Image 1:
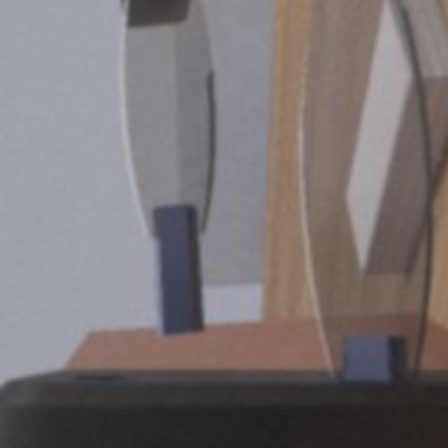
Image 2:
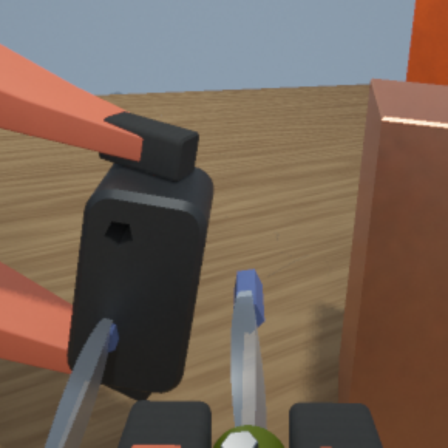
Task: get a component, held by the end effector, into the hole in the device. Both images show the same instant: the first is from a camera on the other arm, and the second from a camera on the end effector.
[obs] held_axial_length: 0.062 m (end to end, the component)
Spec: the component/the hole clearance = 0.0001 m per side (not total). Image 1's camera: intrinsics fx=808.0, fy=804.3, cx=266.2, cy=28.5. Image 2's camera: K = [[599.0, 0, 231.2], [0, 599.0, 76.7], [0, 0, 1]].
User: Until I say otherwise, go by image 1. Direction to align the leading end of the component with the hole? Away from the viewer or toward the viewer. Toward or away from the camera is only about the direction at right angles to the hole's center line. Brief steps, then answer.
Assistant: Image 1: tip at (180, 334), hole at (104, 378)
Image 2: tip at (247, 281), hole at (119, 234)
Let g be the gap along the axis, d the offset away from image 1's camera, and s the offset to the right in image 1
s ≈ 6.6 mm
In image 1 it looks 4.3 mm out along the axis: 1.0 g + 0.05 d = 4.3
In image 2 it looks 24.6 mm across the axis (right is positive): 0.91 d + 0.42 s = 24.6
Solving: g = 3.1 mm, d = 24.0 mm
Final answer: toward
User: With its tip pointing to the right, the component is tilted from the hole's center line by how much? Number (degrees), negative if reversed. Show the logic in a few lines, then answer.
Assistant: Tip at (180, 334)
30 mm back along its center line: (166, 69)
If it were straight, that would be at (189, 68)
The difference has a component of 23.1 px to the left
At about 8.36 px/mm, that's 23.1 / 8.36 = 2.8 mm
Its back end leans asin(2.8 / 30) = 5° that way, so its tip points to the right
Final answer: +5
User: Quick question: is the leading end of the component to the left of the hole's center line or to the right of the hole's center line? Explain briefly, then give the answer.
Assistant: Tip at (180, 334), hole at (104, 378)
Gap along the axis ≈ 3.0 mm
Pushed straight in, it lands at (179, 364)
Its miss has a component of 73.0 px to the right
Scale that way ≈ 11.02 px/mm
Offset = 73.0 / 11.02 = 6.6 mm
Final answer: right
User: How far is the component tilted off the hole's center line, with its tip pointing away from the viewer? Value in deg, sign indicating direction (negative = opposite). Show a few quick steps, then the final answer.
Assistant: If it were straight, the component would be seen about 90° from end-on
It's seen about 90° from end-on
Its back end leans 90 - 90 = 0°
Final answer: 0
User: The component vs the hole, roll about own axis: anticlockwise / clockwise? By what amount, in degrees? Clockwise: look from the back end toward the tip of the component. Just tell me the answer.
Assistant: anticlockwise, 17°
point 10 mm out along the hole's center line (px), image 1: (112, 245)
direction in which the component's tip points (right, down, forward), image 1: [0.09, 0.93, -0.35]
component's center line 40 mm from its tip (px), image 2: (249, 434)
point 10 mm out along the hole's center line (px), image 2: (105, 260)
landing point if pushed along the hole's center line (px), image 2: (247, 272)
